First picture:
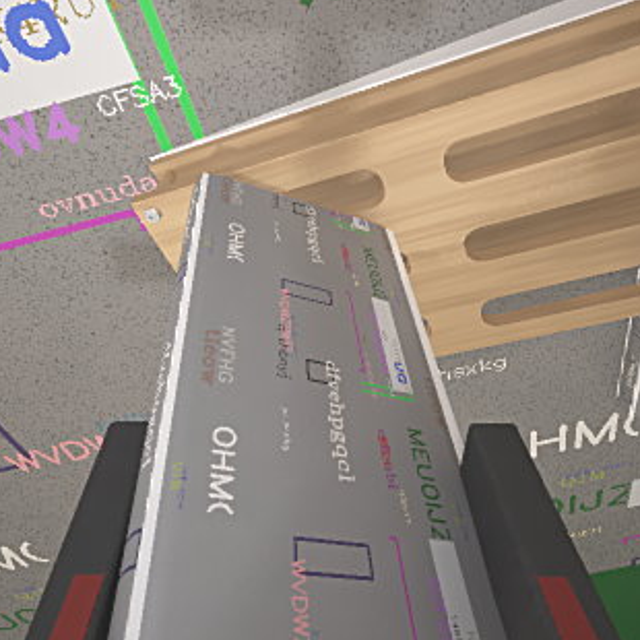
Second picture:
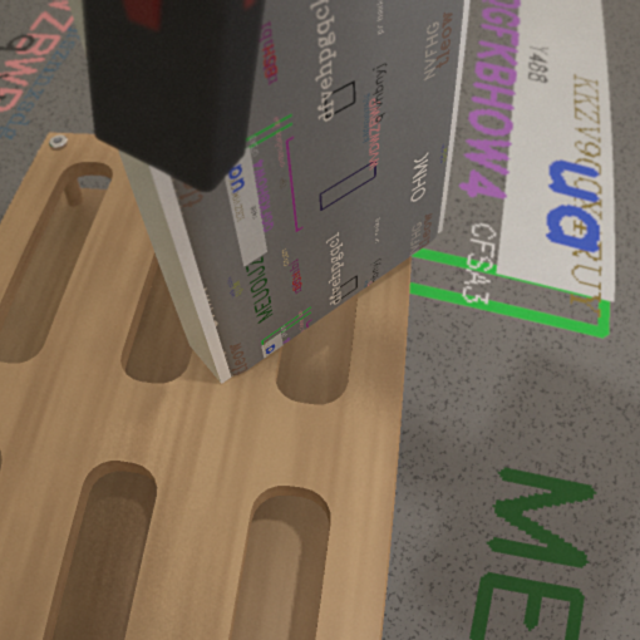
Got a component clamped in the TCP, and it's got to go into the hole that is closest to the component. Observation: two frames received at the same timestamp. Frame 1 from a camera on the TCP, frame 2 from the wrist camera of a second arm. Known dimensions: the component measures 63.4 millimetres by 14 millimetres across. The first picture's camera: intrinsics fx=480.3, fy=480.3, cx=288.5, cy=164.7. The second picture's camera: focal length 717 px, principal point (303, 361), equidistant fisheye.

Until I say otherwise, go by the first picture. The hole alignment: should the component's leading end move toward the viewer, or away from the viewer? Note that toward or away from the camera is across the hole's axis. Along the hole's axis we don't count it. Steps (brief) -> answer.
The first picture: tip at (294, 217), hole at (283, 213)
The second picture: tip at (323, 283), hole at (326, 279)
Let g be the gap along the axis, d the offset away from the first picture's camera, and s the offset to the right in the first picture
s ≈ 3.4 mm
In the first picture it looks 1.0 mm out along the axis: 0.61 g + 0.79 d - 0.01 s = 1.0
In the second picture it looks -0.5 mm across the axis (right is positive): -0.9 d - 0.44 s = -0.5
Solving: g = 3.1 mm, d = -1.1 mm
Final answer: Away
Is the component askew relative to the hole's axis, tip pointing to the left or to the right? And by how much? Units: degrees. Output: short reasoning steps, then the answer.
Tip at (294, 217)
50 mm back along its center line: (306, 366)
If it were straight, that would be at (289, 358)
The difference has a component of 17.7 px to the right
At about 4.55 px/mm, that's 17.7 / 4.55 = 3.9 mm
Its back end leans asin(3.9 / 50) = 4° that way, so its tip points to the left
Final answer: Left, 4 degrees
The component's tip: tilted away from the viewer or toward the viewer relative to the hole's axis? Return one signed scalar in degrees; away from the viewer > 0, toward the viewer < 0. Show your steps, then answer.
Tip at (294, 217)
50 mm back along its center line: (306, 366)
If it were straight, that would be at (289, 358)
The difference has a component of 7.7 px away from the viewer
At about 2.89 px/mm, that's 7.7 / 2.89 = 2.7 mm
Its back end leans asin(2.7 / 50) = 3° that way, so its tip points toward the viewer
Final answer: -3
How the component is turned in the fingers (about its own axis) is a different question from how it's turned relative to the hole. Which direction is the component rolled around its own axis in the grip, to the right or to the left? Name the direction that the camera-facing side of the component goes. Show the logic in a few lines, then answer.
Across its tip, its midline runs from (193, 187) to (383, 244)
Square in the fingers, that would run from (189, 220) to (396, 214)
So it's rolled about 23° to the right
Final answer: Right
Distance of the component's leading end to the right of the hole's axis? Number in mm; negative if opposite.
+3.4
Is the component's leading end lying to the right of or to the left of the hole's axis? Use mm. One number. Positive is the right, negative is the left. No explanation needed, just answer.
+3.4
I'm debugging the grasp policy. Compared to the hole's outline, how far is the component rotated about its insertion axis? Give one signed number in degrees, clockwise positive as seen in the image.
44°
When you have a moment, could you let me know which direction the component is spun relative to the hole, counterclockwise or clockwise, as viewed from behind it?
Clockwise
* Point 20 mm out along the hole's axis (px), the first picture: (280, 257)
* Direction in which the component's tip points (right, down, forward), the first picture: [-0.05, -0.57, 0.82]
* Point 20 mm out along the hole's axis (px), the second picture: (330, 219)
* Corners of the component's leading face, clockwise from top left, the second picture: (187, 342), (407, 197), (448, 231), (224, 387)
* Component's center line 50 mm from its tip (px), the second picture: (310, 107)
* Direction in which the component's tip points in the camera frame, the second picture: [0.06, 0.50, 0.86]
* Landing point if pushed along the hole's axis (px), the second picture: (323, 292)
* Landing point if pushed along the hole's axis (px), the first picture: (294, 211)
